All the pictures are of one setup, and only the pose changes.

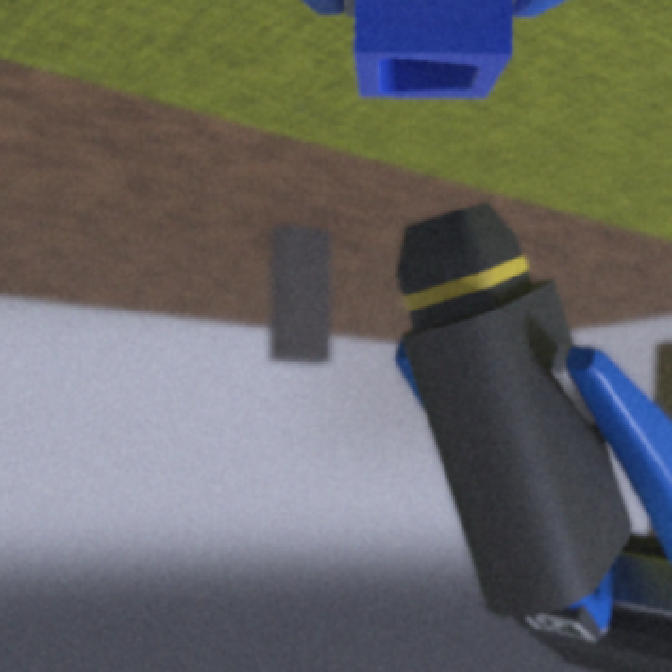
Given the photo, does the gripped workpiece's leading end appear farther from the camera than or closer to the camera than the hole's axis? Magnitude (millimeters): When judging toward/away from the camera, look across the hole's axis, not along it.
farther, 6 mm

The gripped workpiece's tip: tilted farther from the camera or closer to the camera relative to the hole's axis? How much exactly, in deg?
closer, 2°
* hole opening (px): (427, 78)
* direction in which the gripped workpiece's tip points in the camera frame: [-0.30, -0.95, 0.02]

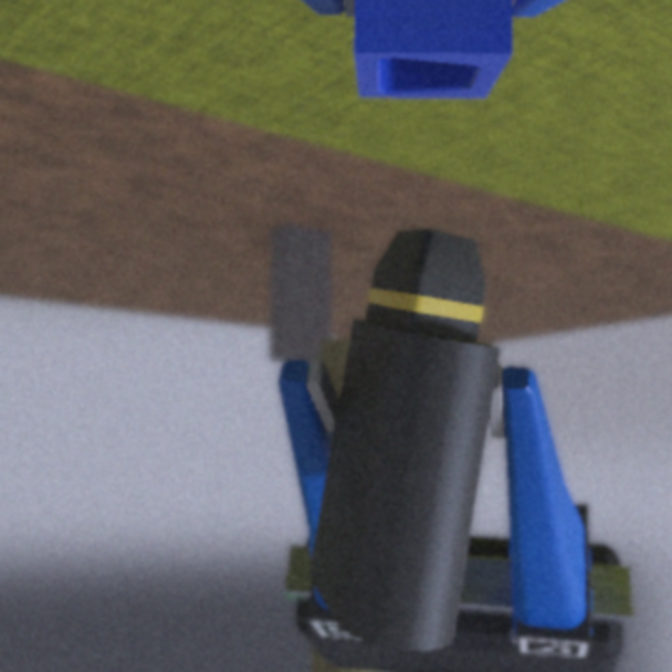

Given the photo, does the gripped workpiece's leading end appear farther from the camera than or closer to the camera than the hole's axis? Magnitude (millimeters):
farther, 5 mm

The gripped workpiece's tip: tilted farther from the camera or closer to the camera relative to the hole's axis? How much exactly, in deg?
farther, 2°
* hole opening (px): (427, 78)
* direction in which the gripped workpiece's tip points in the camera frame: [0.17, -0.98, 0.05]

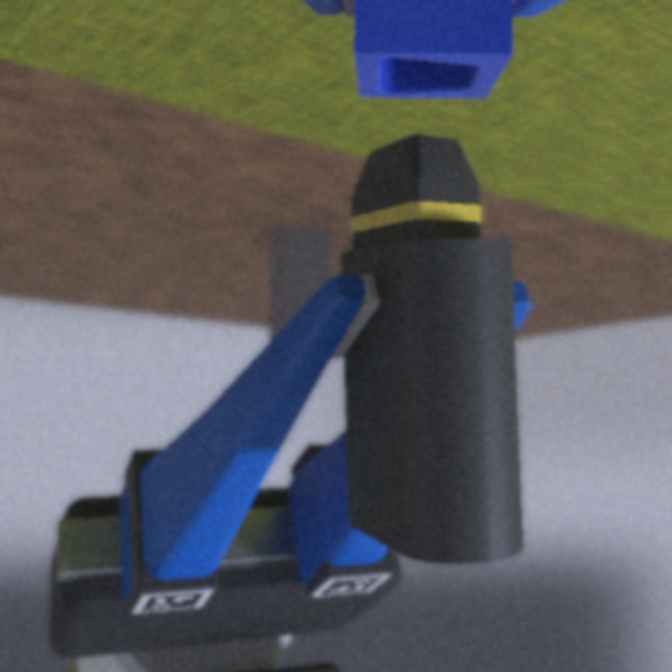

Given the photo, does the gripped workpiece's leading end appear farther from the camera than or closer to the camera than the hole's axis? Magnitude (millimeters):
closer, 2 mm

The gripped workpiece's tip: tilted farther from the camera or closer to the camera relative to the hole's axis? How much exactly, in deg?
farther, 2°
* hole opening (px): (427, 78)
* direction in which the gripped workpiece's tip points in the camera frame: [-0.03, -1.00, 0.06]
